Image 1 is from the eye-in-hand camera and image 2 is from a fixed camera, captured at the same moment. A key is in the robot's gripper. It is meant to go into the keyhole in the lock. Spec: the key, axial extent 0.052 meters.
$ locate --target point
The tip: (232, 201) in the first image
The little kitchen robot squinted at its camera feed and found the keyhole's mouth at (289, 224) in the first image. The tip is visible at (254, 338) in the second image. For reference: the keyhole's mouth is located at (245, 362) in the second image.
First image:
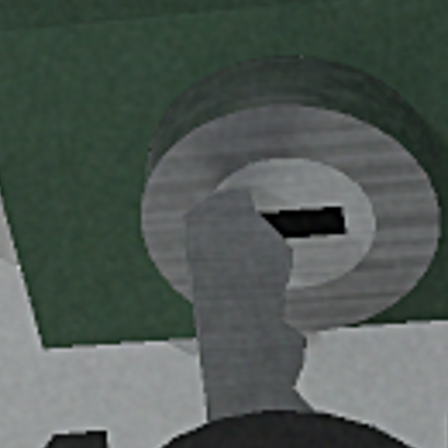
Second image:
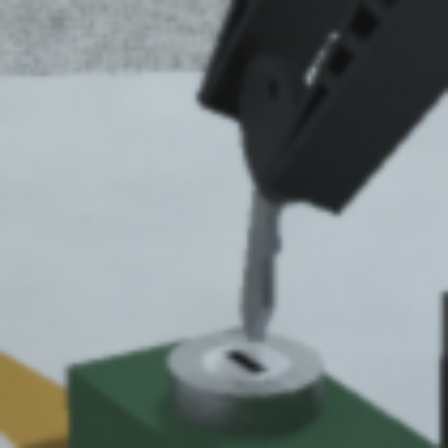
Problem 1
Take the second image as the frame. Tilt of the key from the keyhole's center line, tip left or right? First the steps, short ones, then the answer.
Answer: Tip at (254, 338)
50 mm back along its center line: (284, 72)
If it were straight, that would be at (254, 55)
The difference has a component of 29.5 px right
At about 6.05 px/mm, that's 29.5 / 6.05 = 4.9 mm
Its tail end leans asin(4.9 / 50) = 6° that way, so its tip points left
Final answer: left
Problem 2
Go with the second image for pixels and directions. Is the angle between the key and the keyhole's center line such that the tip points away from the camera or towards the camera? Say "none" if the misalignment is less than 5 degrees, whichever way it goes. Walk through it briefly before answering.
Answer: If it were straight, the key would be seen about 67° from end-on
It's seen about 60° from end-on
Its tail end leans 67 - 60 = 7° towards the camera, so its tip points away from the camera
Final answer: away
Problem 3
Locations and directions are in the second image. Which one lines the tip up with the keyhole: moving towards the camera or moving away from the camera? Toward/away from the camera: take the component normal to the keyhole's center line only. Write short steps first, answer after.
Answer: The second image: tip at (254, 338), keyhole at (245, 362)
The first image: tip at (232, 201), keyhole at (289, 224)
Let g be the gap along the axis, d the offset away from the second image's camera, and s the offset to the right in the second image
s ≈ 1.5 mm
In the second image it looks 4.0 mm out along the axis: 0.92 g + 0.4 d = 4.0
In the first image it looks -5.0 mm across the axis (right is positive): -0.92 d + 0.39 s = -5.0
Solving: g = 1.7 mm, d = 6.1 mm
Final answer: towards
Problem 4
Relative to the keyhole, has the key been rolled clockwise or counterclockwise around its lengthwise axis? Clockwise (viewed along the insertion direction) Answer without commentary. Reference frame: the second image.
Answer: clockwise
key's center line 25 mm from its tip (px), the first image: (266, 406)
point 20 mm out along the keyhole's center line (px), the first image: (281, 390)
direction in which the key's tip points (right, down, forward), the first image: [-0.10, -0.55, 0.83]
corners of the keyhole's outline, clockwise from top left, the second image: (222, 354), (238, 350), (269, 370), (253, 374)
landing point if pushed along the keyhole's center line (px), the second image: (254, 348)
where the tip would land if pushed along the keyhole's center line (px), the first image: (233, 188)
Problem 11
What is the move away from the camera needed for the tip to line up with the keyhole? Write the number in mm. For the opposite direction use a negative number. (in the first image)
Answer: 3.6
